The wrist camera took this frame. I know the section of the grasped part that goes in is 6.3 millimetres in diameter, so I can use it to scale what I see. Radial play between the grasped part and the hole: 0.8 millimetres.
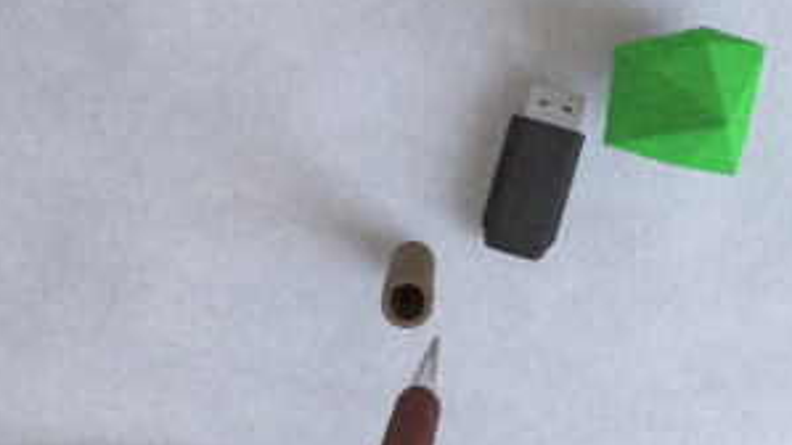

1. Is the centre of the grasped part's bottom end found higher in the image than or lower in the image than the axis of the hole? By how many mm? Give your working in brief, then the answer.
Leading end at [437, 337], hole at [407, 302]
Gap along the axis ≈ 18.6 mm
Pushed straight in, it lands at [438, 313]
Its miss has a component of 11.6 px toward the bottom of the picture
Scale that way ≈ 4.66 px/mm
Offset = 11.6 / 4.66 = 2.5 mm
Answer: 2.5 mm lower

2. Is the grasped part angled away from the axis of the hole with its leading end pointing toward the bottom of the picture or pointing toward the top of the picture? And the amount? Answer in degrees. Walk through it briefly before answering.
Leading end at [437, 337]
50 mm back along its center line: [409, 438]
If it were straight, that would be at [435, 431]
The difference has a component of 7.5 px toward the bottom of the picture
At about 6.73 px/mm, that's 7.5 / 6.73 = 1.1 mm
Its back end leans asin(1.1 / 50) = 1° that way, so its leading end points toward the top of the picture
Answer: 1° up

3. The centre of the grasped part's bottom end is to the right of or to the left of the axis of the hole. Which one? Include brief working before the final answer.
Leading end at [437, 337], hole at [407, 302]
Gap along the axis ≈ 18.6 mm
Pushed straight in, it lands at [438, 313]
Its miss has a component of 31.1 px to the right
Scale that way ≈ 4.66 px/mm
Offset = 31.1 / 4.66 = 6.7 mm
Answer: Right

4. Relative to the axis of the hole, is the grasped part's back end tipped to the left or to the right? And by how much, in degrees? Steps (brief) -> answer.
Leading end at [437, 337]
50 mm back along its center line: [409, 438]
If it were straight, that would be at [435, 431]
The difference has a component of 25.6 px to the left
At about 6.73 px/mm, that's 25.6 / 6.73 = 3.8 mm
Its back end leans asin(3.8 / 50) = 4° that way, so its leading end points to the right
Answer: 4° left

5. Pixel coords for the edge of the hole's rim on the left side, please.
[388, 302]

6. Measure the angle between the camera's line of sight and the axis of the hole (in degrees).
14

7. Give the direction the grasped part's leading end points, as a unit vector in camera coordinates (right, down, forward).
[0.08, -0.02, 1.00]
